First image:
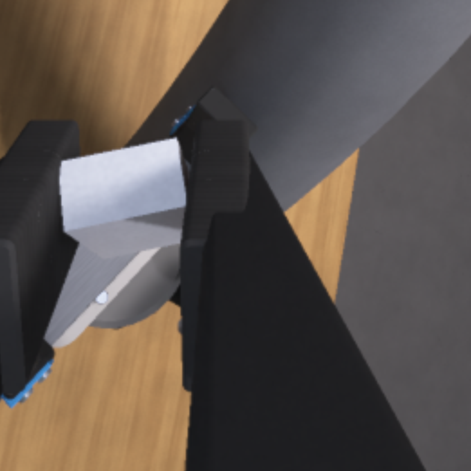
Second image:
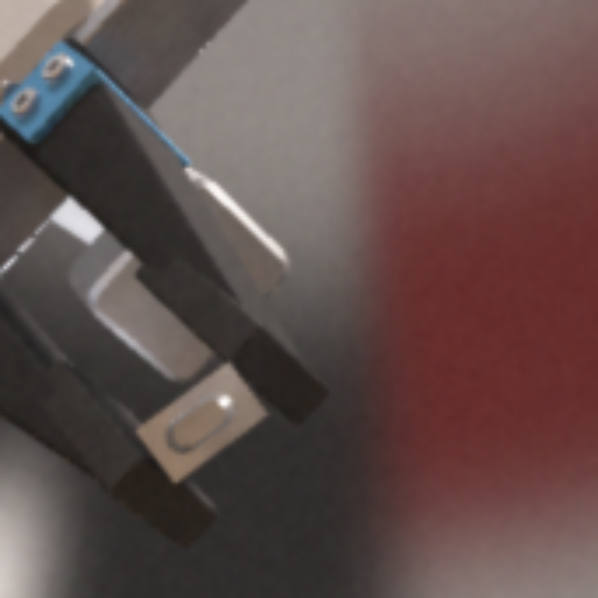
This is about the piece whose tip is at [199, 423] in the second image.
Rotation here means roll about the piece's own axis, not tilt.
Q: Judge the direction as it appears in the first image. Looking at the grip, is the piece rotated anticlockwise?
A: Yes
